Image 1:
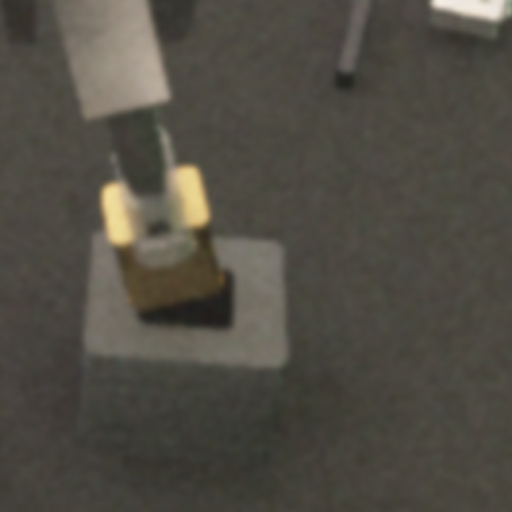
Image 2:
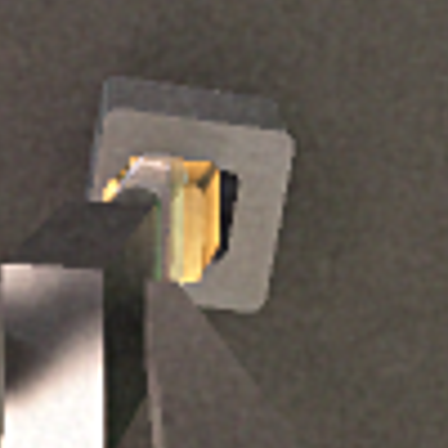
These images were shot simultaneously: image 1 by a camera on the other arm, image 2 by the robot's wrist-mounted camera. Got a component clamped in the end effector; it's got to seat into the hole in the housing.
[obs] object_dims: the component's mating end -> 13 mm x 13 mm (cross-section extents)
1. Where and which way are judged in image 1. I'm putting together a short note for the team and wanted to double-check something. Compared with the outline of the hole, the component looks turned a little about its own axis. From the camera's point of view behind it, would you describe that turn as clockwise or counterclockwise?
Counterclockwise

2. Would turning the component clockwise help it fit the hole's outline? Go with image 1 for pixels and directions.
Yes.

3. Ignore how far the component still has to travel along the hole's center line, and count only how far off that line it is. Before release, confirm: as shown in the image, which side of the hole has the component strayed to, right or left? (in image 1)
Left

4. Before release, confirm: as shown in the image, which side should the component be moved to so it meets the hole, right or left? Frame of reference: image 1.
Right

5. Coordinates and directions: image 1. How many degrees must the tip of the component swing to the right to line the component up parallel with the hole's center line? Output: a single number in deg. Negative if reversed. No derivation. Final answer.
-15

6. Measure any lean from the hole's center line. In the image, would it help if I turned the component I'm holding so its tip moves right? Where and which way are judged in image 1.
No

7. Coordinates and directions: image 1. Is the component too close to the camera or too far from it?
Too far

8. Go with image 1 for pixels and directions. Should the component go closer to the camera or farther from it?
Closer
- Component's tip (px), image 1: x=172, y=274
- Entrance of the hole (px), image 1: x=186, y=295
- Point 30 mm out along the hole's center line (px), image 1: x=205, y=116
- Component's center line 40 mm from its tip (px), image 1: x=110, y=32
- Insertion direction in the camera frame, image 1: [-0.02, 0.77, 0.64]
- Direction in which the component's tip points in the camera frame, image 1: [0.25, 0.75, 0.61]
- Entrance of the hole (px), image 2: x=186, y=212
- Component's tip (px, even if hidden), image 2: x=173, y=204
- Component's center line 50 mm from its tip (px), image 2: x=75, y=338
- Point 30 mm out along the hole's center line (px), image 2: x=201, y=294
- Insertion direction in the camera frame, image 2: [-0.13, -0.18, 0.98]
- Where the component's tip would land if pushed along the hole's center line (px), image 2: x=173, y=198
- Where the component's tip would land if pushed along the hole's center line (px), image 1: x=171, y=286

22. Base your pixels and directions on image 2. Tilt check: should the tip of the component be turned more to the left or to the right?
left

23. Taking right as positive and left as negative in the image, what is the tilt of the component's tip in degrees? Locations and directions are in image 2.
15°
